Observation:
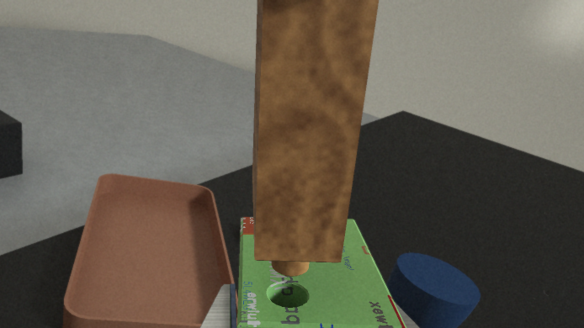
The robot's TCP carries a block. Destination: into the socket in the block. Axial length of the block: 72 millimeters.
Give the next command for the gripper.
It's lined up and straight, so slide it straight in.
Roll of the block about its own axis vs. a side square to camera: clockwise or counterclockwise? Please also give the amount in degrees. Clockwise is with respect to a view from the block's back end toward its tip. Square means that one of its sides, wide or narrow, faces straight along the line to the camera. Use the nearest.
6 degrees counterclockwise
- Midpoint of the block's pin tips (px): (285, 238)
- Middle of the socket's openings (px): (283, 262)
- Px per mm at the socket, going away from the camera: 2.5
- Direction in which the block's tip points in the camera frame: [0.01, 0.89, 0.45]
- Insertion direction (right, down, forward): [0.01, 0.89, 0.45]
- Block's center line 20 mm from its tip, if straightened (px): (291, 149)
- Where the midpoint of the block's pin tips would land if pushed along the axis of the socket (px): (283, 263)
